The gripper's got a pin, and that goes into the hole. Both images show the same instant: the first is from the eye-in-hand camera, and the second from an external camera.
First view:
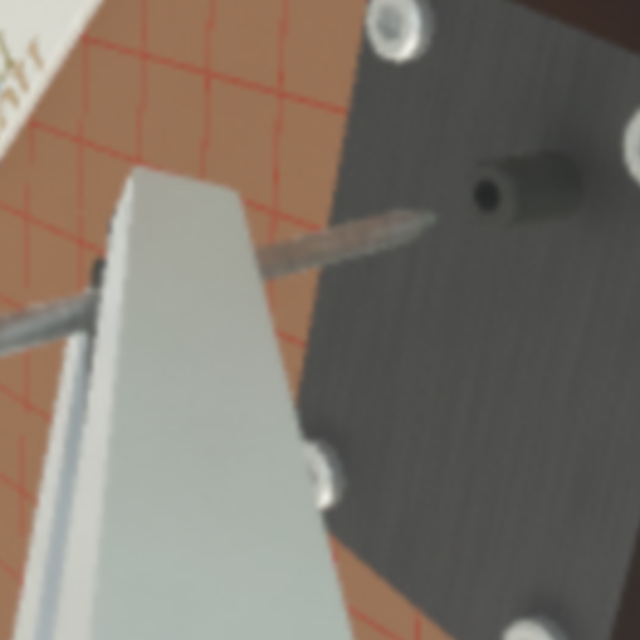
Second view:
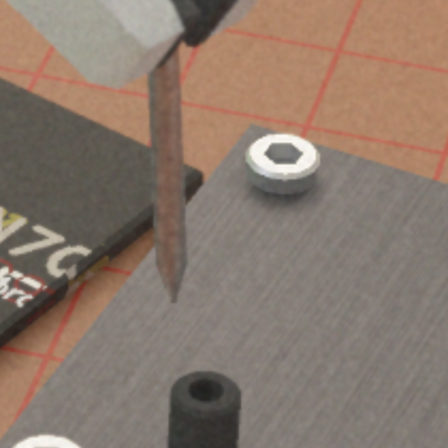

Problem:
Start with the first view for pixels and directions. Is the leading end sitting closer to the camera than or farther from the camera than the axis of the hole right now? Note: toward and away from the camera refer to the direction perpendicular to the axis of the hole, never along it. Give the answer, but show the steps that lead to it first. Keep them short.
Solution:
The first view: leading end at (436, 216), hole at (486, 195)
The second view: leading end at (173, 301), hole at (206, 390)
Let g be the gap along the axis, d the offset away from the first view's camera, and s the offset downward in the first view
s ≈ 1.0 mm
In the first view it looks 3.9 mm out along the axis: 0.72 g + 0.7 d = 3.9
In the second view it looks -2.9 mm across the axis (right is positive): 0.99 d - 0.12 s = -2.9
Solving: g = 8.1 mm, d = -2.8 mm
So: closer
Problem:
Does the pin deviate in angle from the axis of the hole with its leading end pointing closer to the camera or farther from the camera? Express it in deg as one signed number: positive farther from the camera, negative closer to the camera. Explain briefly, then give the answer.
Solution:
If it were straight, the pin would be seen about 48° from end-on
It's seen about 44° from end-on
Its tail end leans 48 - 44 = 4° closer to the camera, so its leading end points farther from the camera
So: +4
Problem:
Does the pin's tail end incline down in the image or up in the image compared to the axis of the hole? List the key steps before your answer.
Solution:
Leading end at (436, 216)
30 mm back along its center line: (122, 302)
If it were straight, that would be at (98, 270)
The difference has a component of 35.1 px down in the image
At about 15.46 px/mm, that's 35.1 / 15.46 = 2.3 mm
Its tail end leans asin(2.3 / 30) = 4° that way, so its leading end points up in the image
So: down
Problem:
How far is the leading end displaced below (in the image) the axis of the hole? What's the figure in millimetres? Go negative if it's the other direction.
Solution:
+1.0
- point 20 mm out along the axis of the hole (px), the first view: (288, 226)
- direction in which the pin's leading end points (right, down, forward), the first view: [0.78, -0.15, 0.61]
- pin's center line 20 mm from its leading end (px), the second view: (163, 77)
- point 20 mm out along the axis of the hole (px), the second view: (218, 186)
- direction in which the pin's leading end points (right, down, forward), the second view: [0.03, 0.80, 0.60]
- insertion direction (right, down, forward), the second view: [-0.04, 0.76, 0.65]
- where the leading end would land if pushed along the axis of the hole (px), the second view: (169, 382)
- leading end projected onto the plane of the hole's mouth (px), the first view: (514, 204)
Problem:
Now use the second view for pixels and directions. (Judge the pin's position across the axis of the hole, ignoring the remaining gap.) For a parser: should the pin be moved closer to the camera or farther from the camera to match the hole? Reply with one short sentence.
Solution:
It should be moved closer to the camera.
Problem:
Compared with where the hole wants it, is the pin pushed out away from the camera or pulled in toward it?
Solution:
Pushed out
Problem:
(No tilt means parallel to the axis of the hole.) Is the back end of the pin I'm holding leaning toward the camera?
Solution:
No.
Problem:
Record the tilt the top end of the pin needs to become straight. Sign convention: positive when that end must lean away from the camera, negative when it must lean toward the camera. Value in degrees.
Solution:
-4°
